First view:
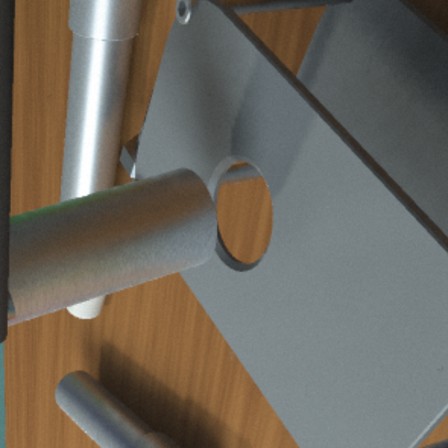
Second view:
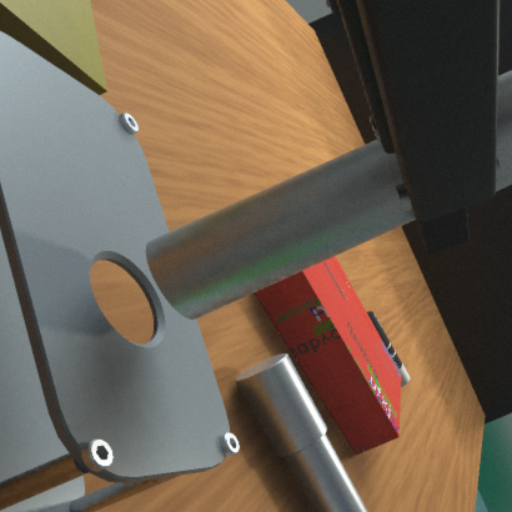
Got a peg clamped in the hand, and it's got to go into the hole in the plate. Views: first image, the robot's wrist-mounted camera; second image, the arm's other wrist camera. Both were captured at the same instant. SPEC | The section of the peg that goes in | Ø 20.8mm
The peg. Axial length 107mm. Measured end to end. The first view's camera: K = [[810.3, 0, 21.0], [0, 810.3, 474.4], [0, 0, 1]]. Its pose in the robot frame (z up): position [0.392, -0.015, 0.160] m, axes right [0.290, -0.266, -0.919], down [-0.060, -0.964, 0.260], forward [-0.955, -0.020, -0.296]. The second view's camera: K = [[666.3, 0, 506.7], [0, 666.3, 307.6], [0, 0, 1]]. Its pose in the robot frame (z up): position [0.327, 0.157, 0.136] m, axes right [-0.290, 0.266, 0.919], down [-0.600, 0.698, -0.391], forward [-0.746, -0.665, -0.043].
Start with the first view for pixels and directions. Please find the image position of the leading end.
(189, 217)
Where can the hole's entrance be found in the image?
(237, 214)
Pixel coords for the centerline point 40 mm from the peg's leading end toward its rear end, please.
(23, 267)
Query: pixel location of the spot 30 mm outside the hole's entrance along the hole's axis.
(119, 237)
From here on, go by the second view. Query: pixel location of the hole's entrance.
(130, 299)
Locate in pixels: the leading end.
(174, 279)
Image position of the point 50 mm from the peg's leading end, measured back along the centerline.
(367, 193)
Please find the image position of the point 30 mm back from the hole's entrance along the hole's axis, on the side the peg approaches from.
(242, 249)
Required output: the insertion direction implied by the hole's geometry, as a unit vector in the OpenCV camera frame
[-0.92, 0.39, 0.04]
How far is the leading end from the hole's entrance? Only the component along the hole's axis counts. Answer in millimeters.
13 mm
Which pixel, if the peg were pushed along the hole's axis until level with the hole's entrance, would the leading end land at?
(126, 300)
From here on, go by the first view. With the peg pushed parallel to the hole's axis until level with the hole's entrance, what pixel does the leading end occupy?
(237, 208)
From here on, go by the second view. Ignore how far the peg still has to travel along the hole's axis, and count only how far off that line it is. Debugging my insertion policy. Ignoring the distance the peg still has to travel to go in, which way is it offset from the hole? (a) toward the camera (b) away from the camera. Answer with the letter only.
a
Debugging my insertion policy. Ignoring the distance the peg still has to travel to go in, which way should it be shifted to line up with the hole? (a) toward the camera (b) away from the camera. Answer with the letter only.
b
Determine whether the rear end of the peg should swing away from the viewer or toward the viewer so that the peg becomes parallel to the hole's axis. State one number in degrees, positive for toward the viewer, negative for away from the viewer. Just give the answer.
5.2
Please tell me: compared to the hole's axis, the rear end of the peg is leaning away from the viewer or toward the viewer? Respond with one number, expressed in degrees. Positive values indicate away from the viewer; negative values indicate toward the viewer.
5.2
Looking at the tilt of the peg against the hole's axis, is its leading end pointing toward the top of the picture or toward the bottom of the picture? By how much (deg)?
down, 0.6 degrees
